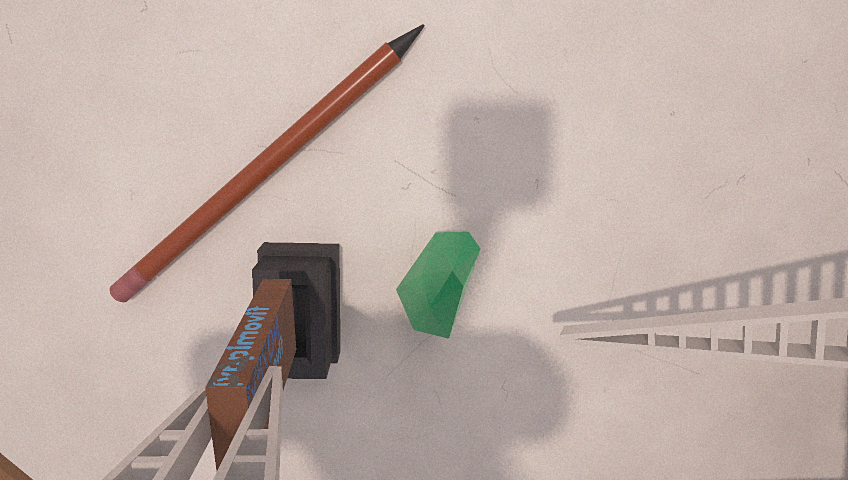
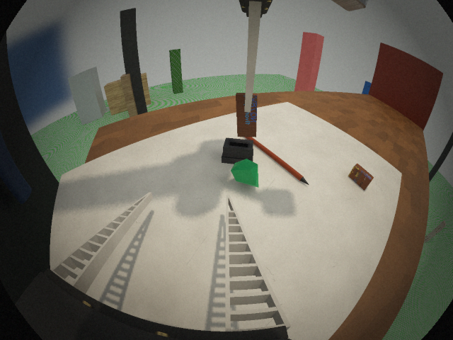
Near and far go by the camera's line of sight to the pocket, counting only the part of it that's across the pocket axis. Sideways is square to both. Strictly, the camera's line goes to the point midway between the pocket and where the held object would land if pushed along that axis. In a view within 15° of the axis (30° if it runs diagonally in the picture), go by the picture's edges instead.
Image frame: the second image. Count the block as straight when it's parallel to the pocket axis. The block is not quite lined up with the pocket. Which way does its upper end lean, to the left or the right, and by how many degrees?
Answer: To the left, 5.0°
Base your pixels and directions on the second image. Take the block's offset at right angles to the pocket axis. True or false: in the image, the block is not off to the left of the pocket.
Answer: True
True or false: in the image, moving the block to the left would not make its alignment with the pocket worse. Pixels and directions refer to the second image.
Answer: True
